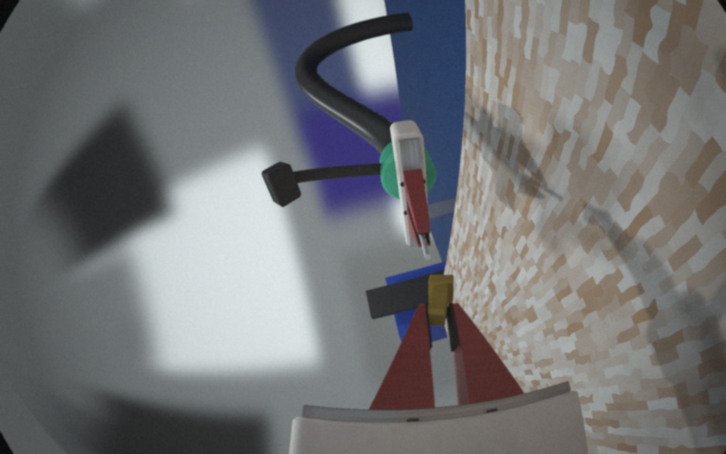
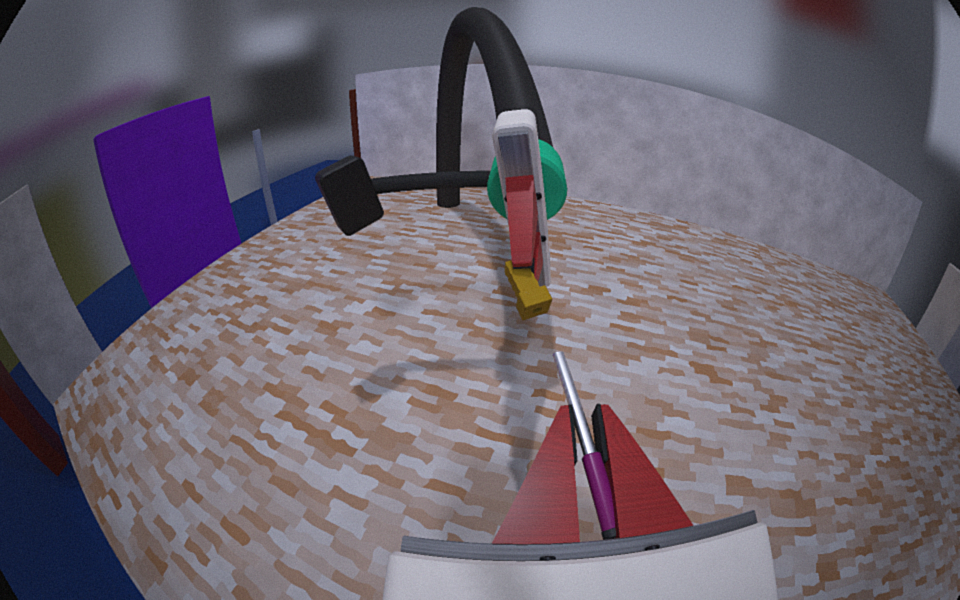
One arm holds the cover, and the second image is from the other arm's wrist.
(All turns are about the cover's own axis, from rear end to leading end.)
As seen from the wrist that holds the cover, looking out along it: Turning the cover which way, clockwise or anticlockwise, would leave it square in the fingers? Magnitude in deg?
clockwise, 7°
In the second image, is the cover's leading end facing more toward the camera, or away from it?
toward
